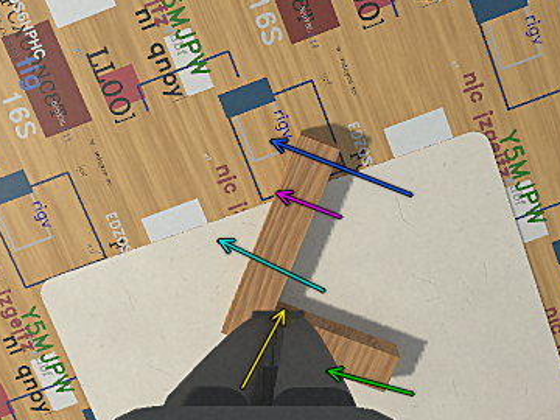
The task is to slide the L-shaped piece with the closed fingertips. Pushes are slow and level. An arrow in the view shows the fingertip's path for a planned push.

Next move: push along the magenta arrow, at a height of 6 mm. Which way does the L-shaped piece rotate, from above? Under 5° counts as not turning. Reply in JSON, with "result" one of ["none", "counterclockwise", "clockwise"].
{"result": "counterclockwise"}
